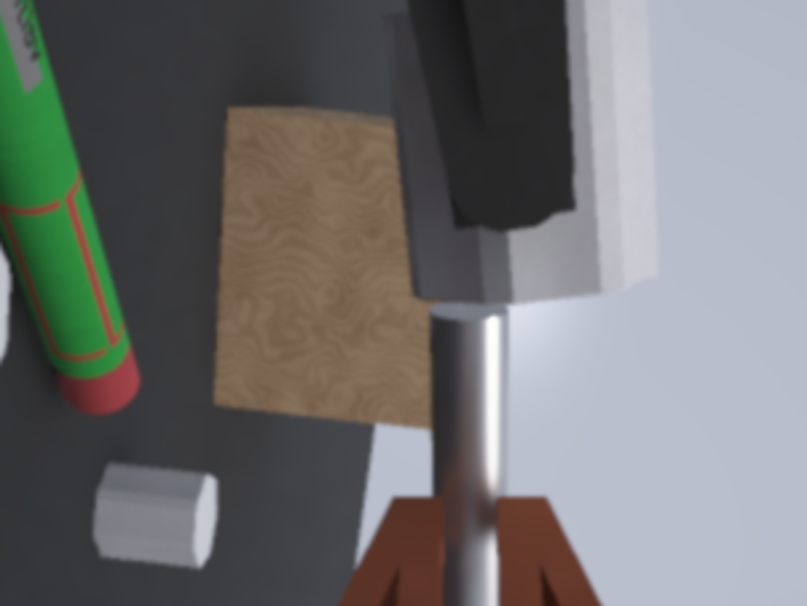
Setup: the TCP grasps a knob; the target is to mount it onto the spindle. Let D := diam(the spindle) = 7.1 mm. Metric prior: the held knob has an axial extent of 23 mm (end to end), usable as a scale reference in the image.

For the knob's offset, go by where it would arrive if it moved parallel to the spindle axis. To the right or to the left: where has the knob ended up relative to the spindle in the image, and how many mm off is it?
To the right, 5.7 mm
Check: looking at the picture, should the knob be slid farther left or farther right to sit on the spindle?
Farther left
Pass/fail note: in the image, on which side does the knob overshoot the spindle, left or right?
Right
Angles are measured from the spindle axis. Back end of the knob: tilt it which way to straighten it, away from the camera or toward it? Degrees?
Toward the camera, 4.7°
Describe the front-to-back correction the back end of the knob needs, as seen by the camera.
Leaning toward the camera
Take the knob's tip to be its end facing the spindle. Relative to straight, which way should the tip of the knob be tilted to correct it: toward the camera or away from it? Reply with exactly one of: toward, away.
away
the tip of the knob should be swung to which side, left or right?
left
